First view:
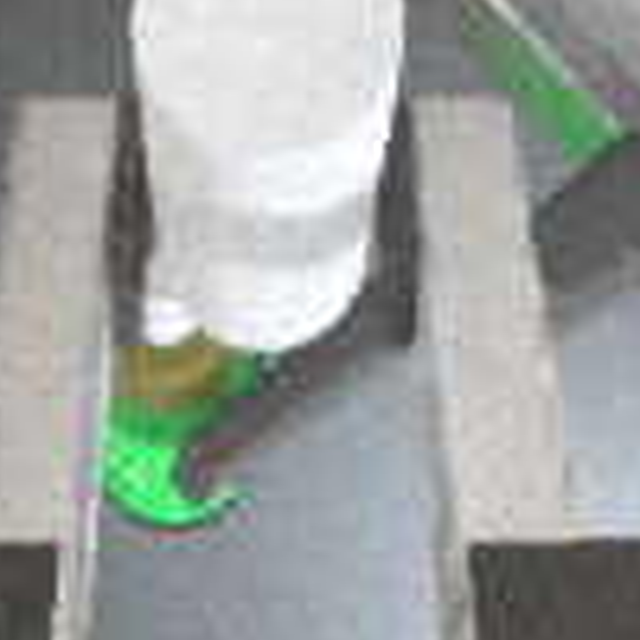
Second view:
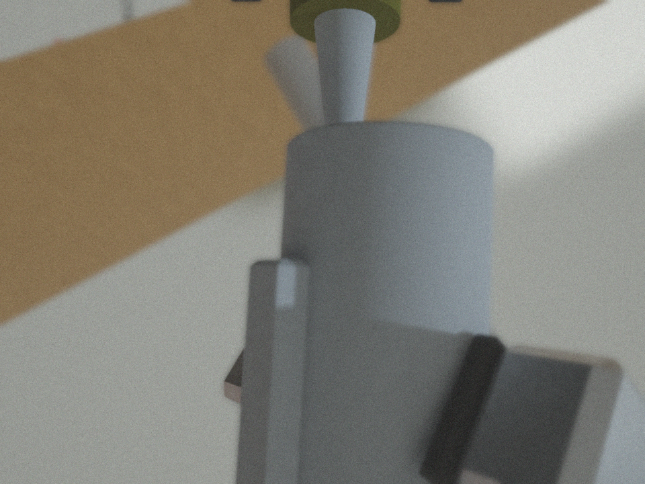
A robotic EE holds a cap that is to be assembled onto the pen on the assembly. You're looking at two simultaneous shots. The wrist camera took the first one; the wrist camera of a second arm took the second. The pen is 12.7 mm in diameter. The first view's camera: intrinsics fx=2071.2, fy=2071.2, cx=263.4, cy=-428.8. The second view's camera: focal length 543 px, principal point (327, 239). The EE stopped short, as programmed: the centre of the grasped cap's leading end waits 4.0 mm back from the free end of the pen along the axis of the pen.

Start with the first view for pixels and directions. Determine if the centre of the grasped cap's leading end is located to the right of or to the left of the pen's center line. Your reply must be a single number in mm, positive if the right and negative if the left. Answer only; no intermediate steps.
+8.5
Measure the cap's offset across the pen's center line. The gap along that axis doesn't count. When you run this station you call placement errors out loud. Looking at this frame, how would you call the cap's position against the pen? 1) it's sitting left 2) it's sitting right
2
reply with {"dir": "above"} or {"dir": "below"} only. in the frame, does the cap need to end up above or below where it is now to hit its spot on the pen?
{"dir": "below"}
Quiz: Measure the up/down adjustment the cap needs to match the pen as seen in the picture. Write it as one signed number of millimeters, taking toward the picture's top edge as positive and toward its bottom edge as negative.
-2.1 mm
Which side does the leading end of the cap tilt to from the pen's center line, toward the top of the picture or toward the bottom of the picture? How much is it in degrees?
2° down
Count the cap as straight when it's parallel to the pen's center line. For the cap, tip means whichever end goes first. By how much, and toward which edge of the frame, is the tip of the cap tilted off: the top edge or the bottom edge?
2° toward the bottom edge
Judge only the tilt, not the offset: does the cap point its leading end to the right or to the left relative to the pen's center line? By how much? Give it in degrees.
1° right
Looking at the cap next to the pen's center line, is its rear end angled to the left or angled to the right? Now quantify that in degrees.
1° left
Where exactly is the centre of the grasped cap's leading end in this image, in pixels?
(261, 242)
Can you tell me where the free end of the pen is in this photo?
(161, 278)
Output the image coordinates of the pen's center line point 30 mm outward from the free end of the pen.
(154, 184)
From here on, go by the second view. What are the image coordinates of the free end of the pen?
(343, 130)
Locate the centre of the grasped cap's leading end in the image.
(388, 150)
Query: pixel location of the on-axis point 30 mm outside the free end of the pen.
(338, 432)
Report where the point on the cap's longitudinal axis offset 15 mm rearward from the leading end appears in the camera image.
(380, 325)
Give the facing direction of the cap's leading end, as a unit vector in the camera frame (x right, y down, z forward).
[0.05, -0.99, 0.09]
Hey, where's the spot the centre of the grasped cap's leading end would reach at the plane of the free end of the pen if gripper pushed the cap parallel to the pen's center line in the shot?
(388, 106)
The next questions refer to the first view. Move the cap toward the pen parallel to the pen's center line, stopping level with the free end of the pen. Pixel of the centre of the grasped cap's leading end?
(260, 254)
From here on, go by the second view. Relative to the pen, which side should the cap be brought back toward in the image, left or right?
Left
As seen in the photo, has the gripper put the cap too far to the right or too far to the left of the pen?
It has put it too far to the right.
